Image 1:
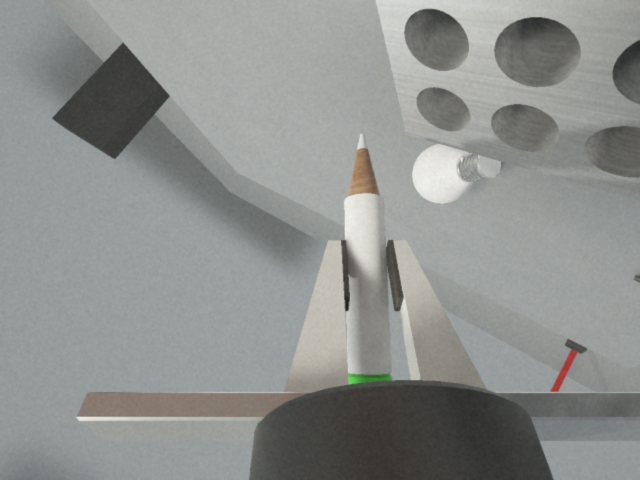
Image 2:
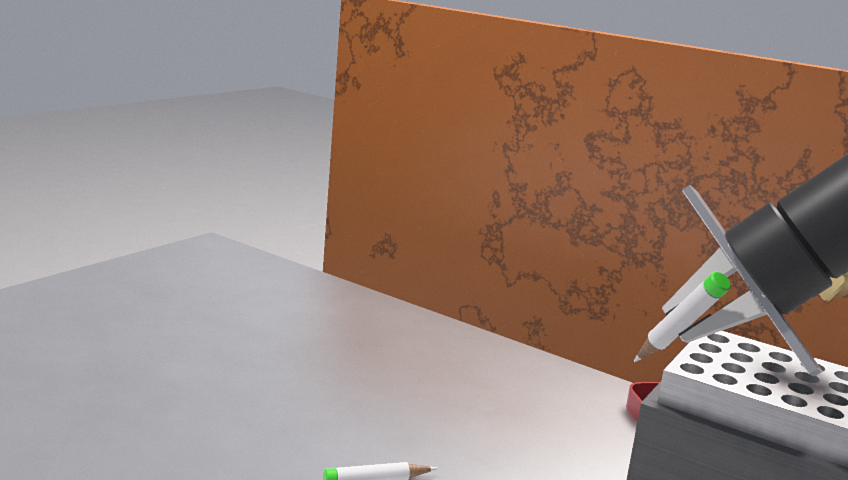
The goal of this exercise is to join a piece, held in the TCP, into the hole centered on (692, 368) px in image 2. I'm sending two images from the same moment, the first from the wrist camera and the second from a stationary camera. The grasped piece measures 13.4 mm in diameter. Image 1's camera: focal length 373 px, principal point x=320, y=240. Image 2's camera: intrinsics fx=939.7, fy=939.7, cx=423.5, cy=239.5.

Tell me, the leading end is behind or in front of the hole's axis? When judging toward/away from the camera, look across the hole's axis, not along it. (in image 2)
In front
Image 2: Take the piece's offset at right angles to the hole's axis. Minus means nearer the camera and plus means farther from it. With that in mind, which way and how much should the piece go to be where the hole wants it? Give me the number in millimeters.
+11.8 mm
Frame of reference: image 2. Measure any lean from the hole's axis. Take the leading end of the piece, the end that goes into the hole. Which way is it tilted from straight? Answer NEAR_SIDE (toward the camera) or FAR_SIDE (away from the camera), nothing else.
FAR_SIDE
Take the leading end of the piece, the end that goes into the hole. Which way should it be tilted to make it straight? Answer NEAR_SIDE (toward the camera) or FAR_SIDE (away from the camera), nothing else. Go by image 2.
NEAR_SIDE
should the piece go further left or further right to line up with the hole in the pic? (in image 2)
further right
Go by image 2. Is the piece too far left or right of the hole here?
left
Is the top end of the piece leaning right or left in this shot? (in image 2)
Right.
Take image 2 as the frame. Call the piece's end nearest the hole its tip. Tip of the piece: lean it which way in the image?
Right
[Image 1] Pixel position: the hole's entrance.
x=442, y=110
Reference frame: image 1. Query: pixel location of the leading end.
x=362, y=134
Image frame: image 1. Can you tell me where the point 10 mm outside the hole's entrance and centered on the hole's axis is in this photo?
x=423, y=138
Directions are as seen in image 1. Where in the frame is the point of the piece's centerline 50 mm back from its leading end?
x=366, y=272
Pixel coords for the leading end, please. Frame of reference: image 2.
x=634, y=361
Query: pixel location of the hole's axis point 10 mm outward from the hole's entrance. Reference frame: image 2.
x=695, y=354
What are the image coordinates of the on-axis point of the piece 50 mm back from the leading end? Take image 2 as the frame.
x=681, y=318
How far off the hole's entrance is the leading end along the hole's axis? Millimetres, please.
1.6 mm
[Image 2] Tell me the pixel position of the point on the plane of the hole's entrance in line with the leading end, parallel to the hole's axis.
x=634, y=363
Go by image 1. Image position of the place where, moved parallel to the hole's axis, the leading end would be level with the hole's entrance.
x=364, y=131
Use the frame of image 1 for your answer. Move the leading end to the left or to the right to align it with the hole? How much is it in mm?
Right, 16.0 mm
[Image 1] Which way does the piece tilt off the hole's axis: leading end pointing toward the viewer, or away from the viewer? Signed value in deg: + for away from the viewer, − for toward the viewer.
7
